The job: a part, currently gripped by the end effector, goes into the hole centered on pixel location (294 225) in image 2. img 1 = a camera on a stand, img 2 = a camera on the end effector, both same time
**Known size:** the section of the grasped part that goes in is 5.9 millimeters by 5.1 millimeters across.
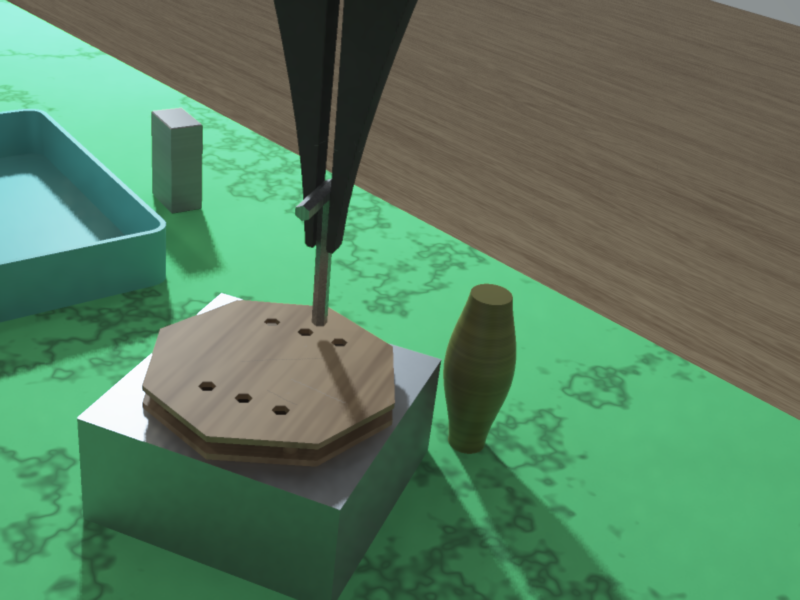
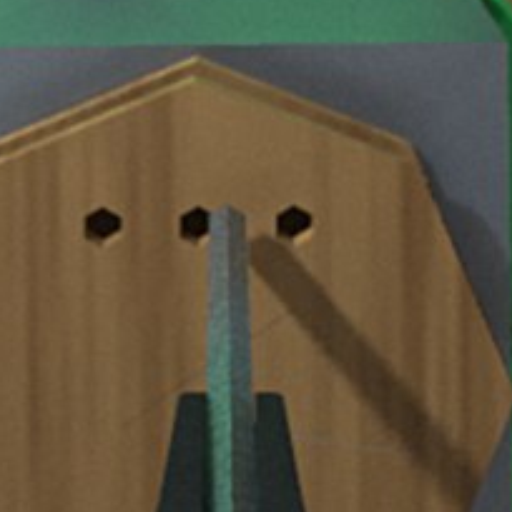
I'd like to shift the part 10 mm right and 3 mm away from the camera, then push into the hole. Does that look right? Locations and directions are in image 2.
Not yet. Swing the part's tail end 3.3° towards the camera, pivoting on its leading end. Then make that move, and slide it straight in.
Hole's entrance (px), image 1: [339, 342]
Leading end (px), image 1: [319, 323]
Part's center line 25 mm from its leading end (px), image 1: [322, 266]
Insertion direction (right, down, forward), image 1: [-0.11, 0.86, 0.50]
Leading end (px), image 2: [227, 223]
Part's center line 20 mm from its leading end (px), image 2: [228, 321]
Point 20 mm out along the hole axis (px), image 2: [303, 313]
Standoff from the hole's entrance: 4 mm
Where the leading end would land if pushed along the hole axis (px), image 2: [227, 208]
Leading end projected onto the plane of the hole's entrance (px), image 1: [318, 331]
